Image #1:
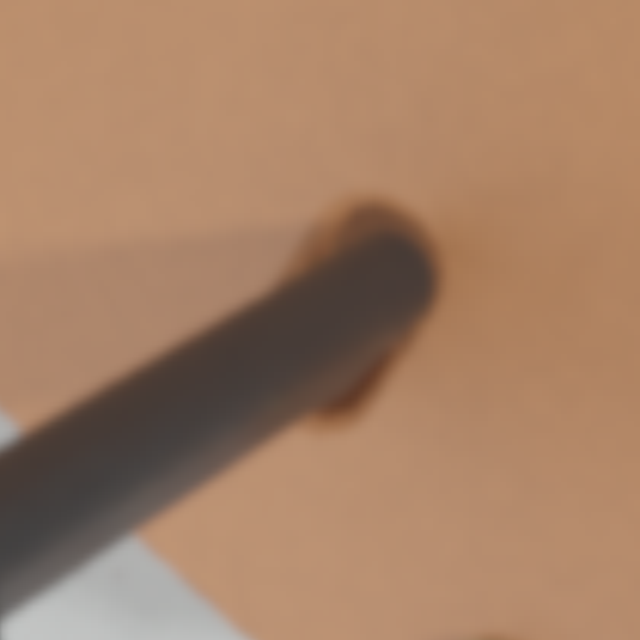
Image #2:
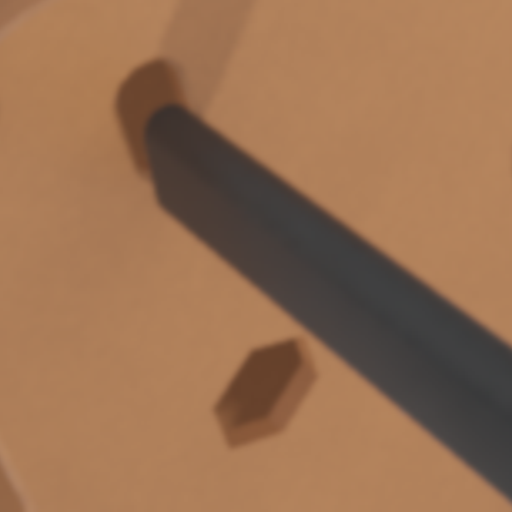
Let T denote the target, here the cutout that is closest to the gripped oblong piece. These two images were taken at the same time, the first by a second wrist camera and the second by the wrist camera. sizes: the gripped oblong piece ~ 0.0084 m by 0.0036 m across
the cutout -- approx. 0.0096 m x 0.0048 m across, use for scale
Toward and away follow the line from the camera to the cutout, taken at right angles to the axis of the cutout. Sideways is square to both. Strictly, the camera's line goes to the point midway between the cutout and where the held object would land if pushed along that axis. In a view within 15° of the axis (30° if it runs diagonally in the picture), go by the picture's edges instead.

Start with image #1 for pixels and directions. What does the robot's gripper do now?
Swing the gripped oblong piece's back end 4 degrees up in the image and 5 degrees toward the camera, pivoting on its tip. Twist it 11 degrees counterclockwise, as seen from its back end. Shift the gripped oblong piece 2 mm away from the camera. Then push it straight in.
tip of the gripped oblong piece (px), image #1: (353, 314)
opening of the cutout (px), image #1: (342, 313)
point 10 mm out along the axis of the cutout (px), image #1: (245, 352)
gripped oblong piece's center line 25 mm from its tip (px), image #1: (45, 507)
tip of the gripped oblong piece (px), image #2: (173, 158)
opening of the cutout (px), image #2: (160, 120)
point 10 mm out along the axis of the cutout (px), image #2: (237, 184)
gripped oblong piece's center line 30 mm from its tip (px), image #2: (419, 351)
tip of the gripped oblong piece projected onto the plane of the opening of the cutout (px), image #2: (154, 141)
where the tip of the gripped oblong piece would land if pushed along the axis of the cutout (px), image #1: (377, 304)
